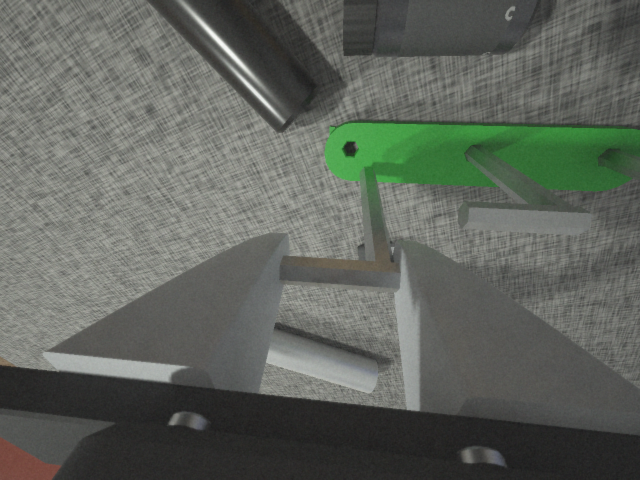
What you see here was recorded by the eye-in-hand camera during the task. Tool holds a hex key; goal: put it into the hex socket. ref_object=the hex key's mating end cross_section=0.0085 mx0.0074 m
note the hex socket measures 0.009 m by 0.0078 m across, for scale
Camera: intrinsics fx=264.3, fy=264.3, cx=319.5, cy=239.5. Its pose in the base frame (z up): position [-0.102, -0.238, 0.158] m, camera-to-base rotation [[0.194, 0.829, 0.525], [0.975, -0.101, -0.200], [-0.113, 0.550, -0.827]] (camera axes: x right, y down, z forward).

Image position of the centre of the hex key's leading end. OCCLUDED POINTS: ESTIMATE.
(367, 173)
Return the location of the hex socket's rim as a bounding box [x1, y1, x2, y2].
[343, 141, 358, 156]
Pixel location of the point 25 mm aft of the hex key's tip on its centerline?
(370, 192)
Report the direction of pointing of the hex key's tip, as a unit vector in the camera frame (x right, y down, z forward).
[0.10, -0.57, 0.82]
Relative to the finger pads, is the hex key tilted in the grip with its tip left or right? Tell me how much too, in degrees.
0°
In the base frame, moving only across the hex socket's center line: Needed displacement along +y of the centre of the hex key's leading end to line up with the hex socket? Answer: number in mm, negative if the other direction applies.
-7
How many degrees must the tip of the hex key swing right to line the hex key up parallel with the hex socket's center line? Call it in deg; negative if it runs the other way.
1
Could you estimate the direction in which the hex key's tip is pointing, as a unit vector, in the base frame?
[-0.02, -0.01, -1.00]
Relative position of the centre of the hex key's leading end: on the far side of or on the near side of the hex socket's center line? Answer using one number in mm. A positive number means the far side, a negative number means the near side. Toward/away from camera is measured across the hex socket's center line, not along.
11
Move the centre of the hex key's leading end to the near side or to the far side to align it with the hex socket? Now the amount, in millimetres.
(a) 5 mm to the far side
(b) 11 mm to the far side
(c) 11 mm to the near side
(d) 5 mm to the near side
c
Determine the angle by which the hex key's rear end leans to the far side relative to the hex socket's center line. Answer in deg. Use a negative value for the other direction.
1
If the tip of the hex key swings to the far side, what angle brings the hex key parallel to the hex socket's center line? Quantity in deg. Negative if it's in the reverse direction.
1
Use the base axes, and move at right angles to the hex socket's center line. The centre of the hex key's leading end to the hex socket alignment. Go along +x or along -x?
-x
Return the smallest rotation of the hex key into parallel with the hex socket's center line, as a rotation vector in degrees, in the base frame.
[1, -1, 0]
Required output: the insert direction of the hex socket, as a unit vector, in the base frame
[0.00, 0.00, -1.00]
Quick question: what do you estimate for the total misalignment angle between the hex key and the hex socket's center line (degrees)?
1
